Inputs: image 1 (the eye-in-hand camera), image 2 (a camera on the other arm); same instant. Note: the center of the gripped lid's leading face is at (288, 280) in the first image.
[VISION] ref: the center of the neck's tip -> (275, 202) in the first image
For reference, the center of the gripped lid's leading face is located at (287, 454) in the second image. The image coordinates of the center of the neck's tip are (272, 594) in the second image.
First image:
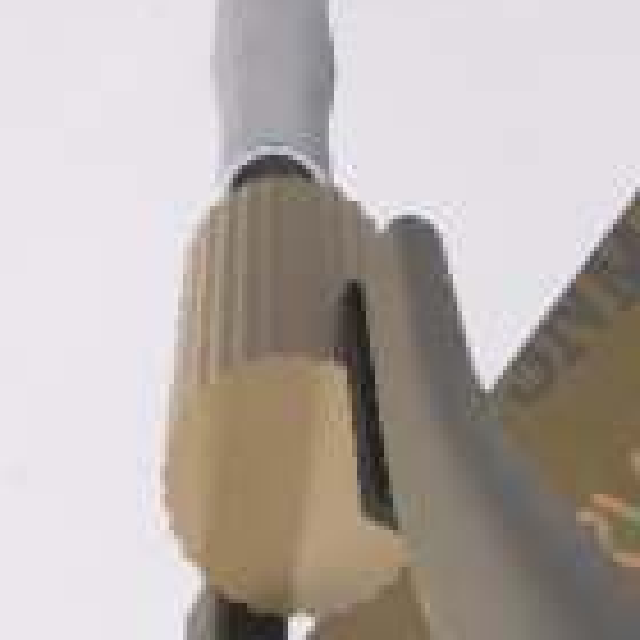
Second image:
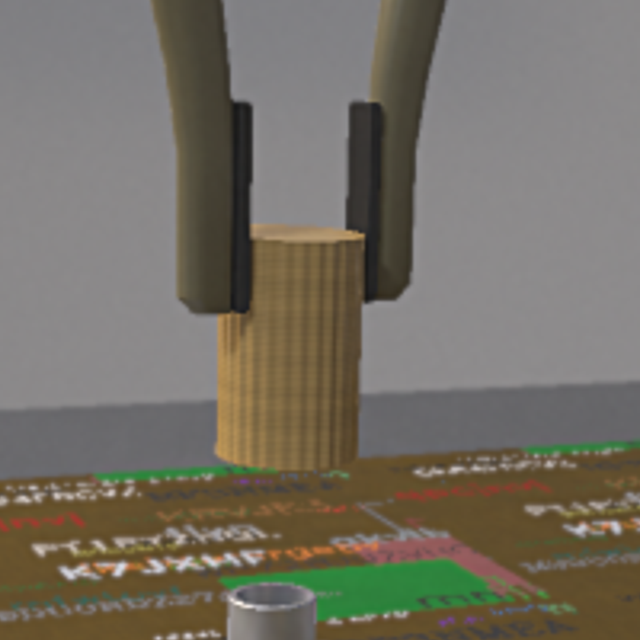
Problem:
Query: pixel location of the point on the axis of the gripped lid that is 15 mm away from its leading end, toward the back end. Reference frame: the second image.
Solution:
(289, 332)
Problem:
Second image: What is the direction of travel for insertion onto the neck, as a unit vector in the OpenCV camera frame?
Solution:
[-0.05, 0.96, 0.27]
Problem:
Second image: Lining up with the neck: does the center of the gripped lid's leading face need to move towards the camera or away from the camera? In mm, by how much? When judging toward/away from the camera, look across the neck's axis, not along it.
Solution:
towards, 1.0 mm
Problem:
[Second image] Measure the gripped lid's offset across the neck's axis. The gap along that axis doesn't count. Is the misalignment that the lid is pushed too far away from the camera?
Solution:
Yes
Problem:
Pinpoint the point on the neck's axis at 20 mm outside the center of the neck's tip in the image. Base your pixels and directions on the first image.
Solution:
(277, 313)
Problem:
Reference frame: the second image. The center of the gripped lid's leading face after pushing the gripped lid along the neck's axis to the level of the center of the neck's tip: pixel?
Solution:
(284, 592)
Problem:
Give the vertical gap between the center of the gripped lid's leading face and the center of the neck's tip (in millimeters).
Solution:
17.7 mm
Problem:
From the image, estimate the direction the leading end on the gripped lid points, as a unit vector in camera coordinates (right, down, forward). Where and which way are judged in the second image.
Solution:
[-0.05, 0.96, 0.27]
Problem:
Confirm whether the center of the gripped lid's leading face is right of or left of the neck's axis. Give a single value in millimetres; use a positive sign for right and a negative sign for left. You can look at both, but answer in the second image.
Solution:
1.5
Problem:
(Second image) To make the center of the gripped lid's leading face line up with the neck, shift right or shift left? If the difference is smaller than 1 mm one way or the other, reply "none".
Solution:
left
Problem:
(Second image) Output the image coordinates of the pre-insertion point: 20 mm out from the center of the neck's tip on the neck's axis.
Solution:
(275, 437)
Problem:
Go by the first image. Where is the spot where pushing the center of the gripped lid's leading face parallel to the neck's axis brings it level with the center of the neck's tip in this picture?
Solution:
(285, 185)
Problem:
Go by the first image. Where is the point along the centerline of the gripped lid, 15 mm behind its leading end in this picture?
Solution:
(291, 383)
